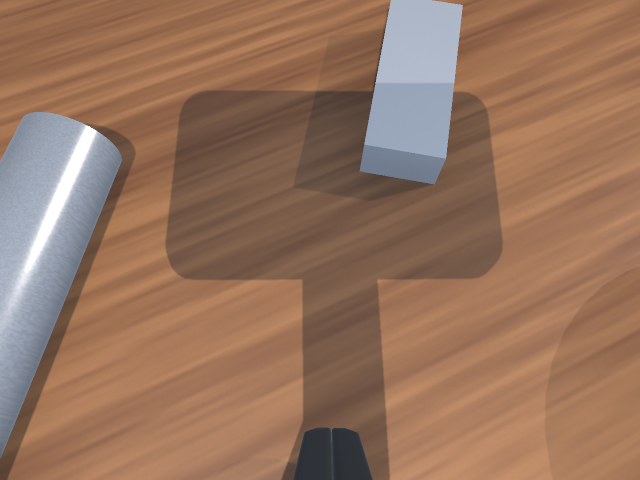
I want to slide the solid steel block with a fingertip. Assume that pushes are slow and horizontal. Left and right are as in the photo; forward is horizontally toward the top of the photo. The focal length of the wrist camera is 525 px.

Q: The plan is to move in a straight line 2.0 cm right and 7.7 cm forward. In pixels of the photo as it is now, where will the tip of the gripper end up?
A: (405, 124)

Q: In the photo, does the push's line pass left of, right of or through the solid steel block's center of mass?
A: Through it

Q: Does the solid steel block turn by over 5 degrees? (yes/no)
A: no

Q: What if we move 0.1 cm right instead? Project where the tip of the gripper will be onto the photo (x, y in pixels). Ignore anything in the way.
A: (335, 441)

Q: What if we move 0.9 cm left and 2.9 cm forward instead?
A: (291, 302)
